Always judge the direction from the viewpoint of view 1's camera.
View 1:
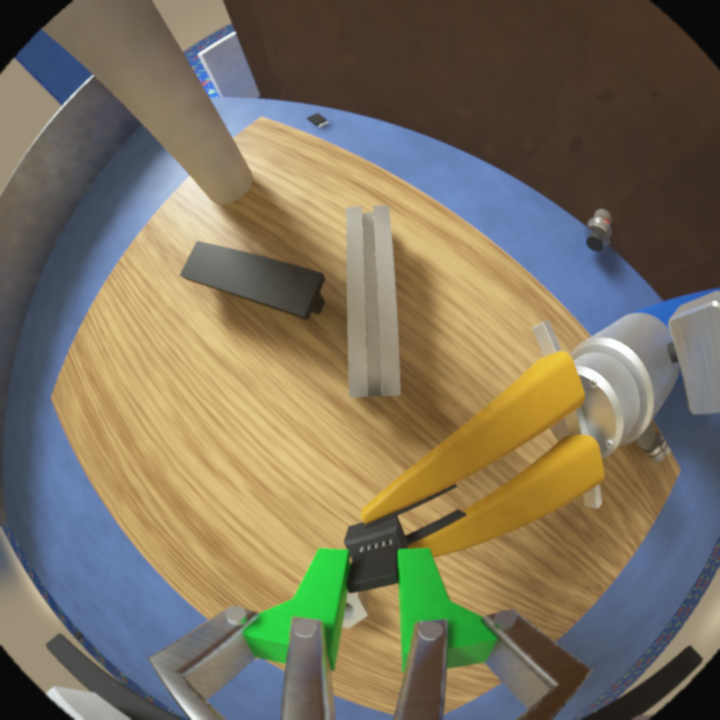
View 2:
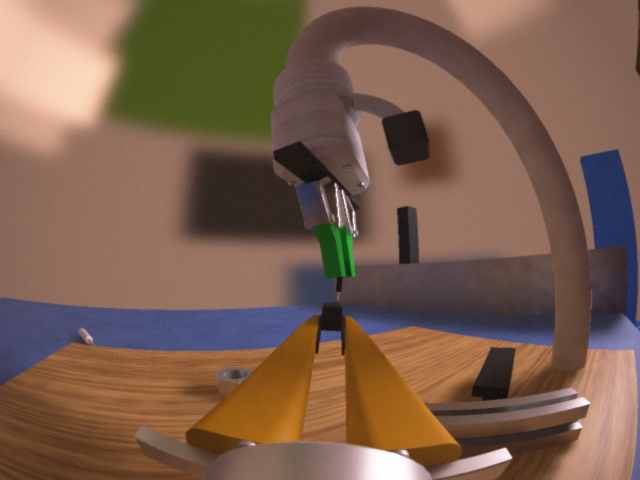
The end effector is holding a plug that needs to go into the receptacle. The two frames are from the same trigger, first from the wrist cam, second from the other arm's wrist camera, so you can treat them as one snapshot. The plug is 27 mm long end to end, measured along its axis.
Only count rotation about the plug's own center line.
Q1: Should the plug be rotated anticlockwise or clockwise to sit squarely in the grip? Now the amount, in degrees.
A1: 17 degrees clockwise
